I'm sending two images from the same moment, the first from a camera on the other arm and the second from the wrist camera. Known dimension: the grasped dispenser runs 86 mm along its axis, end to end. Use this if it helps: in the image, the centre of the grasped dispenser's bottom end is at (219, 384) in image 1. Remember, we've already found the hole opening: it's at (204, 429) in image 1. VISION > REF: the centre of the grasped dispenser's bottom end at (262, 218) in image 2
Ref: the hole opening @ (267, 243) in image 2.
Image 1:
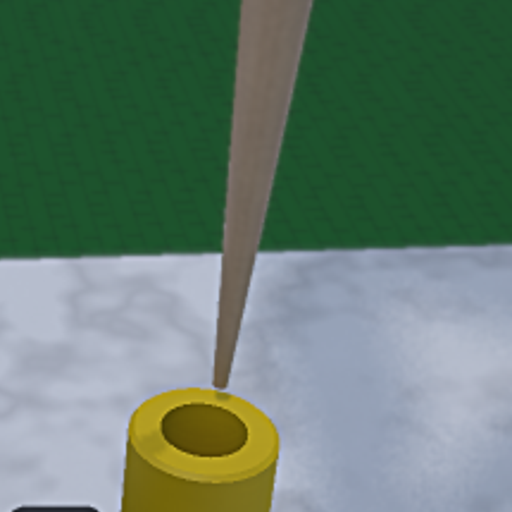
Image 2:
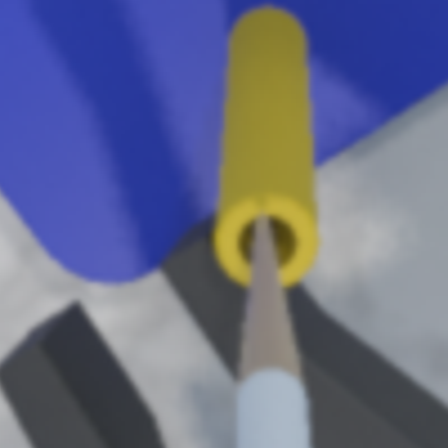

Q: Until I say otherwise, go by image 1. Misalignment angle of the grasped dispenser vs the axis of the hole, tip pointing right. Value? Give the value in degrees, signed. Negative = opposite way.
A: -1

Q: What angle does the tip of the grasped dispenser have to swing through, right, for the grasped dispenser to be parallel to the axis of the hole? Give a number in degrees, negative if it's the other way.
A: +1

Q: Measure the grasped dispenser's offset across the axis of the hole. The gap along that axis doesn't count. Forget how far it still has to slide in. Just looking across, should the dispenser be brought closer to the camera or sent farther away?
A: closer

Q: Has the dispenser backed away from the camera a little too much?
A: Yes

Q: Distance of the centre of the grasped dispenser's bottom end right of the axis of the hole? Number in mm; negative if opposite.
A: +0.8
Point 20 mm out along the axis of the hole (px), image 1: (231, 198)
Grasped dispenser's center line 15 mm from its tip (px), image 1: (244, 215)
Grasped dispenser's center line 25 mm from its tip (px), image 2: (266, 312)
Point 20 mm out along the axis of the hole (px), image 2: (267, 319)
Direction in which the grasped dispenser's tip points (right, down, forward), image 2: [-0.03, -0.30, 0.95]
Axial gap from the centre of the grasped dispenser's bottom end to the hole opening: 1.8 mm
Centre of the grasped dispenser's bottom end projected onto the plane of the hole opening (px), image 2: (262, 212)
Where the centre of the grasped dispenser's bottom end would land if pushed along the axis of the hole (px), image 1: (217, 403)
